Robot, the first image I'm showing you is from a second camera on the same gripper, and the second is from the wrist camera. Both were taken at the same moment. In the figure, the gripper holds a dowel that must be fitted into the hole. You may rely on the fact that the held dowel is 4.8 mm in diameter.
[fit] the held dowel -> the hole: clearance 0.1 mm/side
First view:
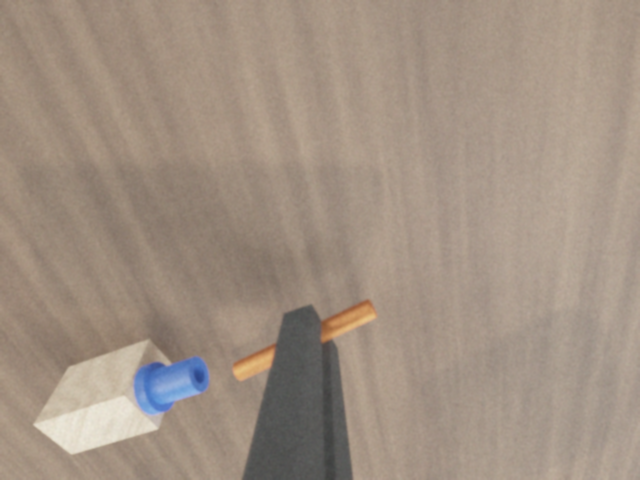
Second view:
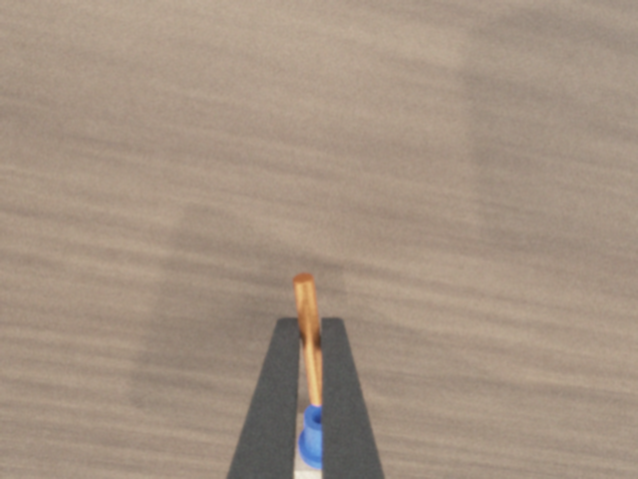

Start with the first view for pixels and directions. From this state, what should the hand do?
Swing the dowel's tail end 7° toward the bottom of the picture, pivoting on its tip. Shift the dowel 2 mm toward the top of the picture and 3 mm away from the viewer. Then guide it straight in.

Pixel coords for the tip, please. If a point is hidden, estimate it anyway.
[237, 371]

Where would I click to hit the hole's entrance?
[199, 374]

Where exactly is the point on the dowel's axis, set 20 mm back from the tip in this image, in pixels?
[307, 338]

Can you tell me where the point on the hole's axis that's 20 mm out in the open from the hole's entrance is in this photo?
[267, 352]

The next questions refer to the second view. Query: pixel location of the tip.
[319, 398]

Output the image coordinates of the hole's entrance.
[320, 416]

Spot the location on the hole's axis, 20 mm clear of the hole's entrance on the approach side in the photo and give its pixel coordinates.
[319, 367]

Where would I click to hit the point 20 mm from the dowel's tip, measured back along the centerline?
[311, 339]

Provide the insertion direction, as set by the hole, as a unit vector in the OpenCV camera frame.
[0.01, 0.84, 0.54]

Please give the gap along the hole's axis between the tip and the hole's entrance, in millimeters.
12

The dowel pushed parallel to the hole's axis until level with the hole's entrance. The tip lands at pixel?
[319, 427]

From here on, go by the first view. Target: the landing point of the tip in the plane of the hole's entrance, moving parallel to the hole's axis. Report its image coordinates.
[195, 384]
